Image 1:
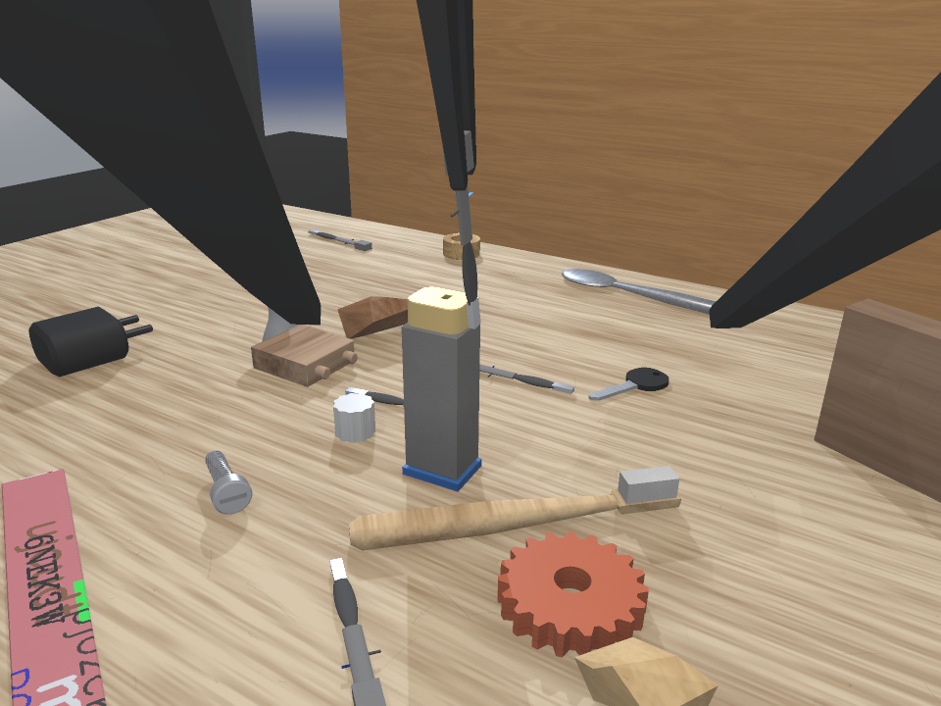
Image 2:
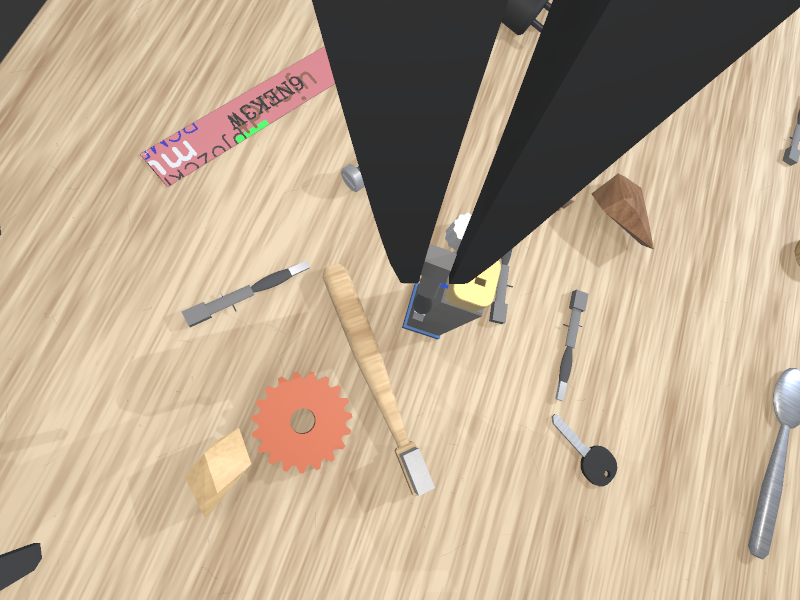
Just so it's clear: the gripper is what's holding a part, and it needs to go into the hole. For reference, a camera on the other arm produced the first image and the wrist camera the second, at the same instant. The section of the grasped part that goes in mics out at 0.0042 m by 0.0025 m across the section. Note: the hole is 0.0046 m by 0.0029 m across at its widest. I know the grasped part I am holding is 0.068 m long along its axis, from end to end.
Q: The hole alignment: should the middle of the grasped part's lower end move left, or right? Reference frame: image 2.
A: right

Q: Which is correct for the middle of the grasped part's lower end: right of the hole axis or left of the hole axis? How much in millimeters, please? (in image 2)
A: 27.3 mm left

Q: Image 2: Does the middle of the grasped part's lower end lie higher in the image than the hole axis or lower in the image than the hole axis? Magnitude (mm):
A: 16.5 mm lower

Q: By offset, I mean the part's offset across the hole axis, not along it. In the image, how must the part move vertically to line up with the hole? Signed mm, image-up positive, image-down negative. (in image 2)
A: +16.5 mm

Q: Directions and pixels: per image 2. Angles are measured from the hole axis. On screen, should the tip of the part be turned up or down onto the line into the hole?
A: up

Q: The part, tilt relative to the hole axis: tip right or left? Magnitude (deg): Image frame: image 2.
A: 10° right

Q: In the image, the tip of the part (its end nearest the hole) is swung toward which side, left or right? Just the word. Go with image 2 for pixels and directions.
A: right

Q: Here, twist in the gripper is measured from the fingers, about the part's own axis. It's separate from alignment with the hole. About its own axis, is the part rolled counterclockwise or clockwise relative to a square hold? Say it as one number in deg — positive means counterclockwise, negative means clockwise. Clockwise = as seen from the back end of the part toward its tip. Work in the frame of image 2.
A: -21
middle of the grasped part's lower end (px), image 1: (474,325)
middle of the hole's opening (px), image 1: (446,296)
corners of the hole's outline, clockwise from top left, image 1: (440,298), (446,294), (452,295), (446,299)
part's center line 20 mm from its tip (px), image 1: (470,275)
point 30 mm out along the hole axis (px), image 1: (446,220)
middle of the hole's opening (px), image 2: (480,281)
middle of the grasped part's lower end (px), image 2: (418,317)
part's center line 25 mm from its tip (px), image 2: (424,300)
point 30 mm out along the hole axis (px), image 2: (512,261)
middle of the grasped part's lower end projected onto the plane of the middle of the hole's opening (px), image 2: (417,317)
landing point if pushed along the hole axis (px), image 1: (474,328)

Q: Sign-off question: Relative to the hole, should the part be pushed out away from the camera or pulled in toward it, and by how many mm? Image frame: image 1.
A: Out away from the camera, 30.2 mm

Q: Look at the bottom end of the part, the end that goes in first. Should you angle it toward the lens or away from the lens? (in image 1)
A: toward

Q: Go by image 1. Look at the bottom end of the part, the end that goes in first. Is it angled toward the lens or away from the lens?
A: away

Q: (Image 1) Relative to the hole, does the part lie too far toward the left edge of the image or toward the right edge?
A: It lies too far toward the right edge.

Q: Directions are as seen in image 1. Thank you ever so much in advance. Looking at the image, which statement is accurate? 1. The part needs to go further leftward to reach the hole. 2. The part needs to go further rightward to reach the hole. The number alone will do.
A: 1
